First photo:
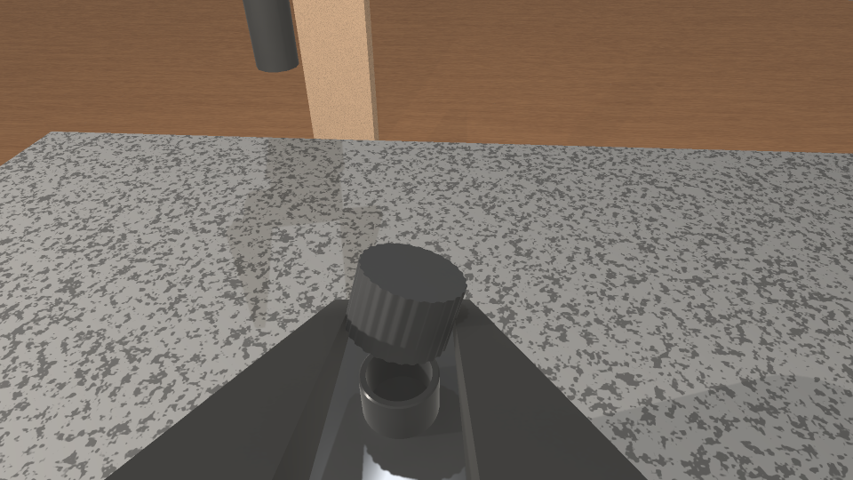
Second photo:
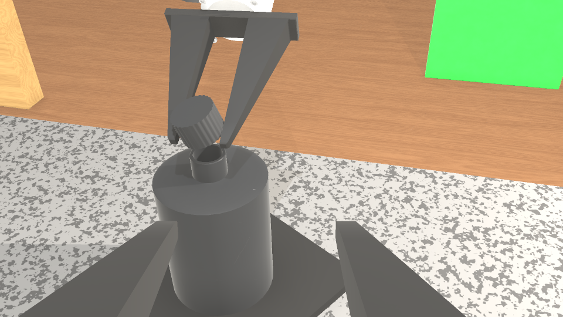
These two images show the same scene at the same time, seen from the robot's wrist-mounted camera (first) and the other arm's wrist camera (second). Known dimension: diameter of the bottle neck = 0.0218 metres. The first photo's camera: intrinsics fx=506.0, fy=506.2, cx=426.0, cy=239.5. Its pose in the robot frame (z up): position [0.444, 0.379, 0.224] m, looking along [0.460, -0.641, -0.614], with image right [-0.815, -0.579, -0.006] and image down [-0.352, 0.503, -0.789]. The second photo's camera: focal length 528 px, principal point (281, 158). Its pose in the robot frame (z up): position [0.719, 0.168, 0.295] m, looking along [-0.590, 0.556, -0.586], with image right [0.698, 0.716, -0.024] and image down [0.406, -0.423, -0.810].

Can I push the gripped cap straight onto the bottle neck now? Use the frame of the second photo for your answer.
No. Tilt the gripped cap's back end 19° right and 6° away from the camera, pivoting on its lower end. Move the gripped cap 1.3 mm away from the camera. Then guide it straight on.
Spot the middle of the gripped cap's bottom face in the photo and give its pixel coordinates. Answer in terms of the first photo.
(396, 329)
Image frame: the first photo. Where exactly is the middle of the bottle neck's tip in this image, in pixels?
(399, 372)
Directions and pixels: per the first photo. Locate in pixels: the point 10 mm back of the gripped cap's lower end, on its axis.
(406, 296)
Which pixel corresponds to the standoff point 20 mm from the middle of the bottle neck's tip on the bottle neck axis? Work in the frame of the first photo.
(395, 320)
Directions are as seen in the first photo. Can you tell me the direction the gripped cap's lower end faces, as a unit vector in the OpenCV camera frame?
[-0.26, 0.87, 0.42]
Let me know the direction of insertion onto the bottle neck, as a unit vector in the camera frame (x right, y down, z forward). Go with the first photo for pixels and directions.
[0.01, 0.79, 0.61]
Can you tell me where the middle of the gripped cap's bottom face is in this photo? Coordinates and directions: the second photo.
(204, 132)
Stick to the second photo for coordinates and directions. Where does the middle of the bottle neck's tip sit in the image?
(207, 153)
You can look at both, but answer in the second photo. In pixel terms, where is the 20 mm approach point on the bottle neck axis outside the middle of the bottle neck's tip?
(204, 124)
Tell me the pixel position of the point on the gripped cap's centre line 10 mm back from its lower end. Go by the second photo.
(196, 120)
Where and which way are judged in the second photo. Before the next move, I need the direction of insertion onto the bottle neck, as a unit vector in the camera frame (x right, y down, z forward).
[0.02, 0.81, 0.59]
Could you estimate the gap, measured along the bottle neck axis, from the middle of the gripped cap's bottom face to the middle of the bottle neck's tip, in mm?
15.5 mm
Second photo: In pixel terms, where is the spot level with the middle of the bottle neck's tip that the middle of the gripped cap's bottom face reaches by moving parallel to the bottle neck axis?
(207, 154)
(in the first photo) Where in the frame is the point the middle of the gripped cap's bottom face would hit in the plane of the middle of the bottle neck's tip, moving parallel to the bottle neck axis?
(399, 368)
